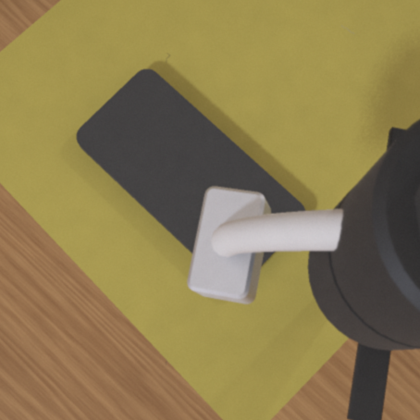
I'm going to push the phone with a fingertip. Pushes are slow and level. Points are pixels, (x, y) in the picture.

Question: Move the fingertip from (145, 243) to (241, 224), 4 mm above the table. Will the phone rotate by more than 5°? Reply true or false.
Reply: true
